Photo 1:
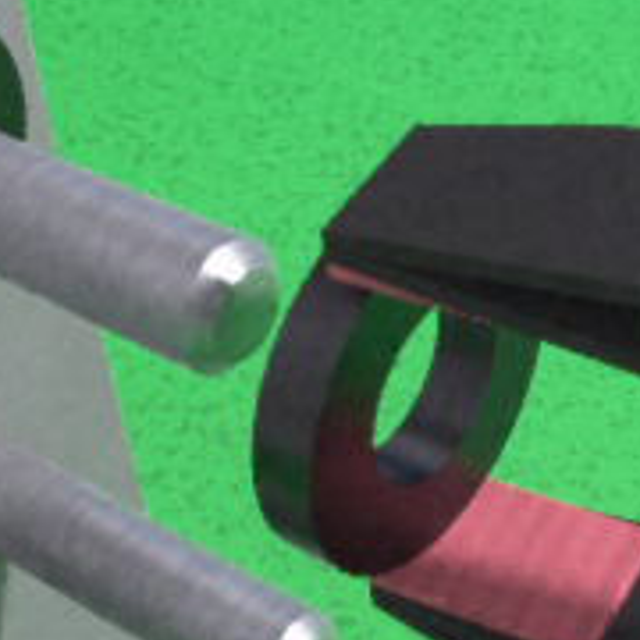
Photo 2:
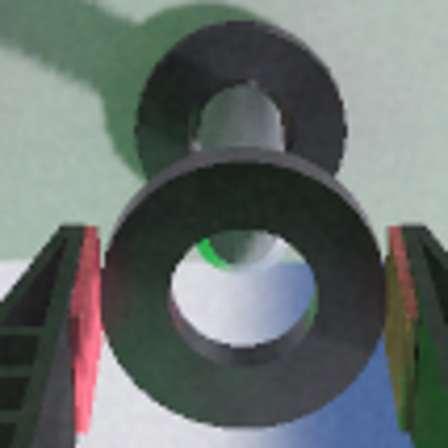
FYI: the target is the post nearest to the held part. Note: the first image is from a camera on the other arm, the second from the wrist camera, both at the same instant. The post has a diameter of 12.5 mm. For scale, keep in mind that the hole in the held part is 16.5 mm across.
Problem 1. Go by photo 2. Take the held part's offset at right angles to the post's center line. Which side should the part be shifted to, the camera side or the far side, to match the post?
The camera side, 0.8 mm.
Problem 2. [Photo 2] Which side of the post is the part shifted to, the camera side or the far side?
The far side, 0.8 mm.
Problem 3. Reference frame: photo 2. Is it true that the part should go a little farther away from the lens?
No
